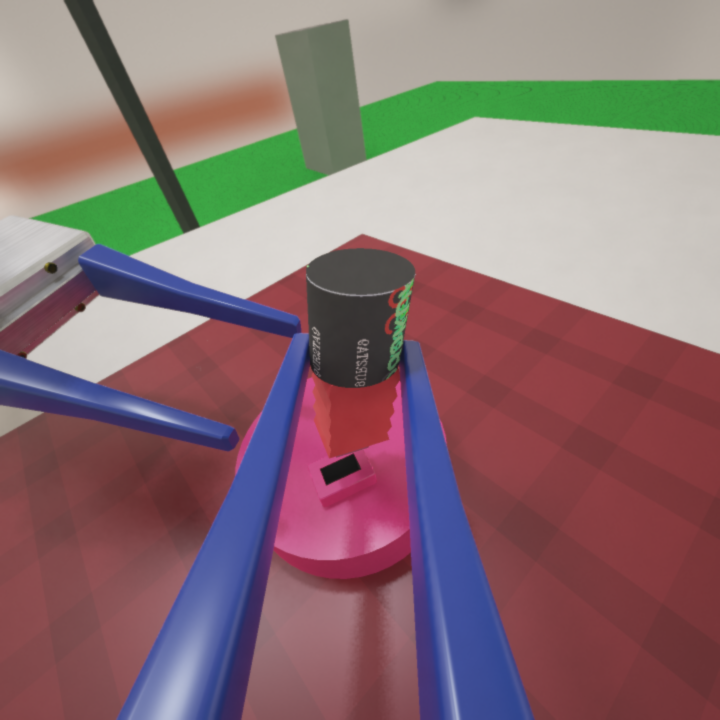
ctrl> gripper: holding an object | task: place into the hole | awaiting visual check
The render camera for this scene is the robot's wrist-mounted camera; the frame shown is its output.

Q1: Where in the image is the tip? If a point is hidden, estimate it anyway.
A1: [349, 446]
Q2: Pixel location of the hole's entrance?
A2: [340, 469]
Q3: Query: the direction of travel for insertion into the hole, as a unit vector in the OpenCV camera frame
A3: [0.16, 0.70, 0.69]
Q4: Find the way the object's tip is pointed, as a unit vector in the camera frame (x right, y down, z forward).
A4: [-0.05, 0.74, 0.67]
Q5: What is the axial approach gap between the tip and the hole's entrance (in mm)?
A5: 12.0 mm
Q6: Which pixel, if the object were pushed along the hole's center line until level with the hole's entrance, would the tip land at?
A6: [354, 461]
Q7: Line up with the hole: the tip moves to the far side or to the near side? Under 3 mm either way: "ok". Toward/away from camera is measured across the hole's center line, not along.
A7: ok
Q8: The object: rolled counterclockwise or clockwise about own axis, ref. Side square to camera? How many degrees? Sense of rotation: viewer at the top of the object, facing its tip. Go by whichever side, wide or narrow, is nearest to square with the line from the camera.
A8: counterclockwise, 25 degrees
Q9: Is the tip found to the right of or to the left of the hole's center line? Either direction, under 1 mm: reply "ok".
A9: right
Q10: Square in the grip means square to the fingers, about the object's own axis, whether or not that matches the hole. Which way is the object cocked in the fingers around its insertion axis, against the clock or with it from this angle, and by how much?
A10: Against the clock, 25°
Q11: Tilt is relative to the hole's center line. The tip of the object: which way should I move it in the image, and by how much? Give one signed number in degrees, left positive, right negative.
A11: -12°
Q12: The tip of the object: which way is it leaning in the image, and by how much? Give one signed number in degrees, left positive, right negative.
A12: 12°
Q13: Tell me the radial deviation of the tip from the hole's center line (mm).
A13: 7.0 mm
